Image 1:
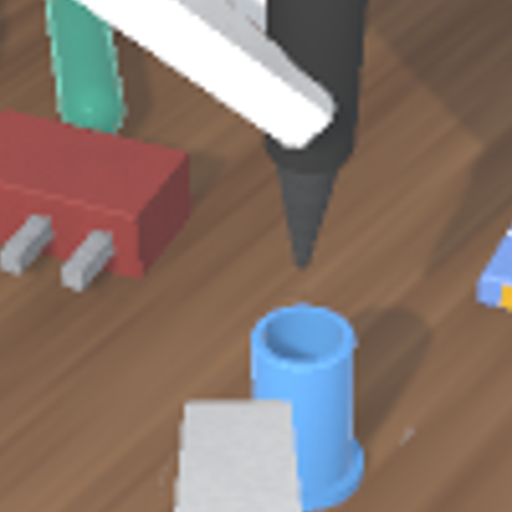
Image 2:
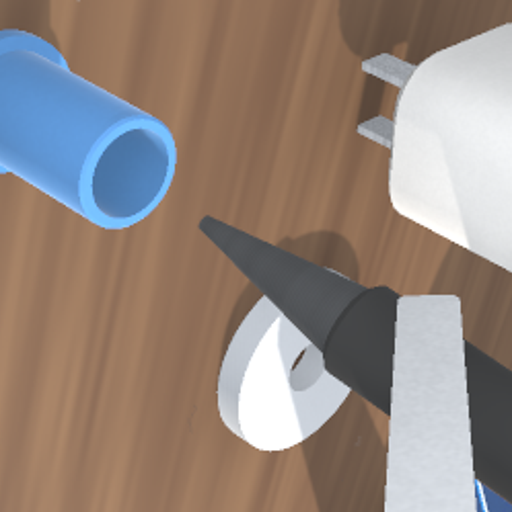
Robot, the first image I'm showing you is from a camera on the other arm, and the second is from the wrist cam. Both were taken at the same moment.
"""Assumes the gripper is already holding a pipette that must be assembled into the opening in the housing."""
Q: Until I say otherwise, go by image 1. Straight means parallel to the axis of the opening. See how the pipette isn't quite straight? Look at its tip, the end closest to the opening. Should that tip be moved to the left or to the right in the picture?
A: Right
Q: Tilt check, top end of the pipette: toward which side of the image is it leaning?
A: Right
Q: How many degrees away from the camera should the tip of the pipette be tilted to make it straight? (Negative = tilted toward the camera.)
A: -13°
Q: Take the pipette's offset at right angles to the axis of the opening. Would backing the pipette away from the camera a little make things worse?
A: No
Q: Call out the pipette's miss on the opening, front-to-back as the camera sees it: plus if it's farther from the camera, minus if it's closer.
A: -1 mm
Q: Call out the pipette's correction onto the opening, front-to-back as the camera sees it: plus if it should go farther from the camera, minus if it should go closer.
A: +1 mm
